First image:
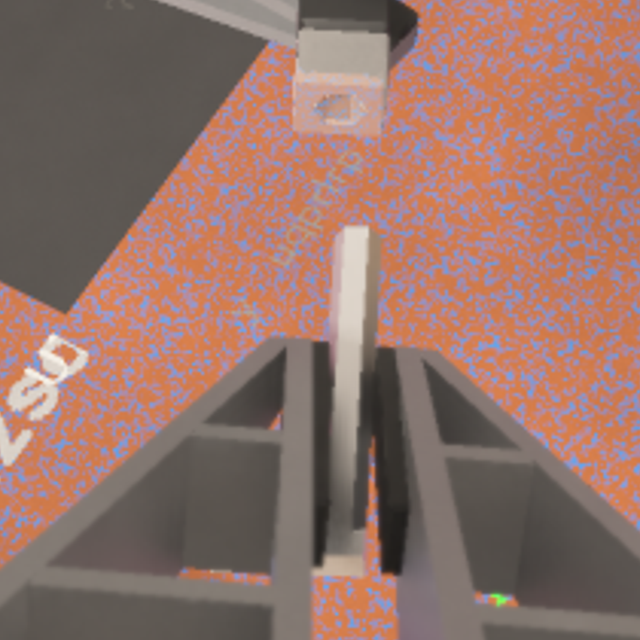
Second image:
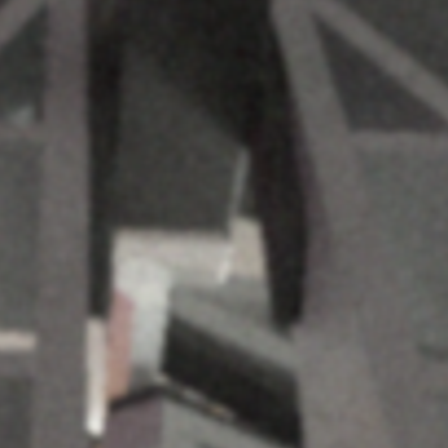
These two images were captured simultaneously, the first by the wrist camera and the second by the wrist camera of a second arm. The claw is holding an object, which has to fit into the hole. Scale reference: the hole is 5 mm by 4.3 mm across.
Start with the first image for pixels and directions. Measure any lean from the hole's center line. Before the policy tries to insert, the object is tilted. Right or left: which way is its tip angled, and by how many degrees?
Right, 2 degrees
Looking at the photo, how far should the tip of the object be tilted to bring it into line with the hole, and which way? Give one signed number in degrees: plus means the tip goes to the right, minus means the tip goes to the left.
-2°
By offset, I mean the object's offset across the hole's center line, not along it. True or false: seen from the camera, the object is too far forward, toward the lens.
False
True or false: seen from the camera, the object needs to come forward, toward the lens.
True
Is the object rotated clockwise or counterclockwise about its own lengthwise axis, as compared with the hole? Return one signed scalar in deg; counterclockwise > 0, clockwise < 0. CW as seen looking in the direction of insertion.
+10
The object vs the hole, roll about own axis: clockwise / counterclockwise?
Counterclockwise
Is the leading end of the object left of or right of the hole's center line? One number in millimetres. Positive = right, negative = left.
+2
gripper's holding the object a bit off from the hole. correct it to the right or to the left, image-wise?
to the left
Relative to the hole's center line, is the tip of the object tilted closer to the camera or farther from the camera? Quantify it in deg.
0 degrees
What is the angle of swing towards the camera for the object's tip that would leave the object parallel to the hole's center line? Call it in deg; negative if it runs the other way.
0
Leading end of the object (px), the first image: (358, 235)
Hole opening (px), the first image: (339, 110)
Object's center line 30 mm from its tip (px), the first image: (341, 525)
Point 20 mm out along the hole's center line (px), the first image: (334, 285)
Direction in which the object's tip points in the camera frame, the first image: [0.08, -0.90, 0.44]
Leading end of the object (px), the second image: (141, 277)
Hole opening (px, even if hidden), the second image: (162, 221)
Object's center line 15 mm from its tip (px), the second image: (132, 363)
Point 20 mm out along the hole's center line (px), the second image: (148, 340)
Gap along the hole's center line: 14 mm
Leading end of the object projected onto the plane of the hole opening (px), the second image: (150, 191)
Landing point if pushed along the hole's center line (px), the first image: (361, 116)
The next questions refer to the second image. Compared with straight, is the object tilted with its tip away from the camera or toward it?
It's tilted with its tip away from the camera.
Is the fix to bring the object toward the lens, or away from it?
Toward the lens, 2 mm.
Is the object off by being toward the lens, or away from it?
Away from the lens, 2 mm.
